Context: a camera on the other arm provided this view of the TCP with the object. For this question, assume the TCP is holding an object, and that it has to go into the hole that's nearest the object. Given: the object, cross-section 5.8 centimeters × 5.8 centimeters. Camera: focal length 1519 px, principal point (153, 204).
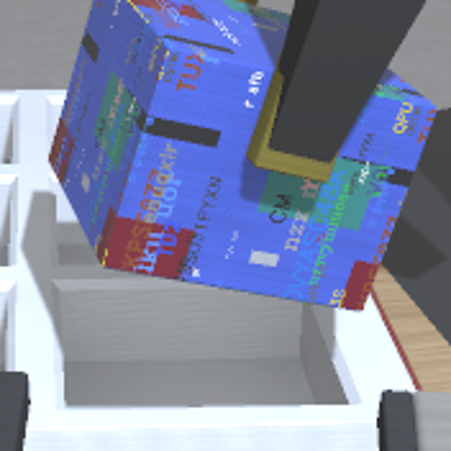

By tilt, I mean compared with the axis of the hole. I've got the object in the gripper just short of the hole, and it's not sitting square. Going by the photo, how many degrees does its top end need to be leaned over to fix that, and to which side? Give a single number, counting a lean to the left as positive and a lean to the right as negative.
15.3°
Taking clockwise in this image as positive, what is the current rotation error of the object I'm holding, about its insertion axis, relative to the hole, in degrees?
-10.0°
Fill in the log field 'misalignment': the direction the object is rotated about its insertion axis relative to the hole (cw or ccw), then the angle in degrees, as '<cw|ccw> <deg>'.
ccw 10.0
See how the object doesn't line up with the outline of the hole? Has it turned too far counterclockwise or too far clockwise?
counterclockwise
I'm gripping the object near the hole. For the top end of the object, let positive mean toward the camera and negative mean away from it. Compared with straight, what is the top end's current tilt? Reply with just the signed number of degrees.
-3.4
